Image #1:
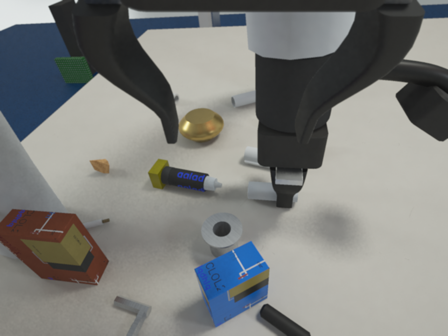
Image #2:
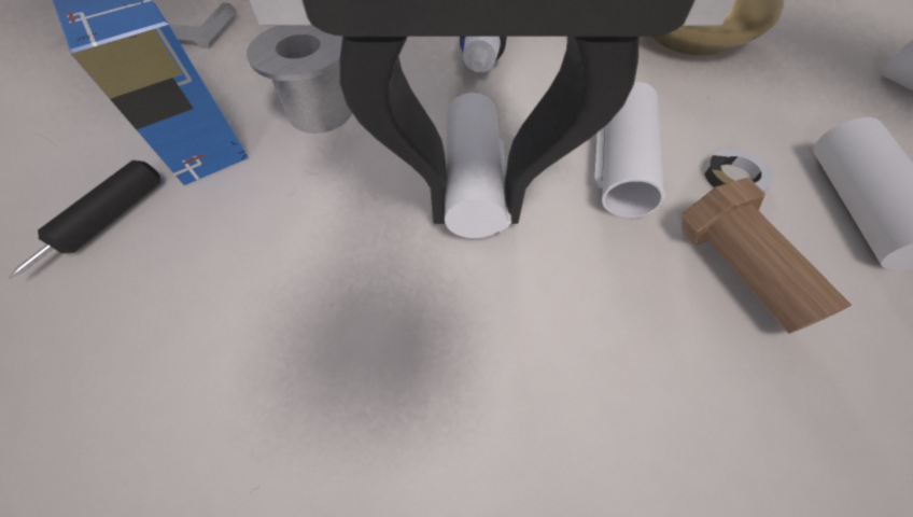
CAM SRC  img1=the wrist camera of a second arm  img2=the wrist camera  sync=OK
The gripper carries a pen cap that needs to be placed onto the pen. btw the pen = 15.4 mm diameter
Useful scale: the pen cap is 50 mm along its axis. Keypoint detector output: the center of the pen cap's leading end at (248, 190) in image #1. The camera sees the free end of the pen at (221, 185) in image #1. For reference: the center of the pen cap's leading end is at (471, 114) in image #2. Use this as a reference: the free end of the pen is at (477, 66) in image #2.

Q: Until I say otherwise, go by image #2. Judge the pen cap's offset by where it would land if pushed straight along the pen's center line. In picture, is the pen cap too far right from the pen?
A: Yes
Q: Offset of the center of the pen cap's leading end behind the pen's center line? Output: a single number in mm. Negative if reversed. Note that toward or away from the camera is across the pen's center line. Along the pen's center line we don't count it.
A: +0.5
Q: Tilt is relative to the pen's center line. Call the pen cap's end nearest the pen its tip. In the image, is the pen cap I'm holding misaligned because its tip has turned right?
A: No
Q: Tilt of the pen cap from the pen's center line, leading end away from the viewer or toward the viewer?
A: Away
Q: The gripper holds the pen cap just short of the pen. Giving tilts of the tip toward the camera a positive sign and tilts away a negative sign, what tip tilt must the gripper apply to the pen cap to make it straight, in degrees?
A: +2.0°
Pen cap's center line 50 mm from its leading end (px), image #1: (297, 193)
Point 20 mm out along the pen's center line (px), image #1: (239, 189)
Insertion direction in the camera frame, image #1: [-0.95, -0.16, 0.28]
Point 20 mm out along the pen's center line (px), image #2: (470, 96)
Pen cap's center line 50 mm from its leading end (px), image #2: (475, 219)
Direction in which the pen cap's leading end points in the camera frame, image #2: [0.00, -0.84, 0.54]
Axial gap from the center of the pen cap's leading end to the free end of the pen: 29.6 mm
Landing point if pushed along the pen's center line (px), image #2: (481, 68)
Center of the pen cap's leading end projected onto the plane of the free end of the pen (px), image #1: (222, 185)
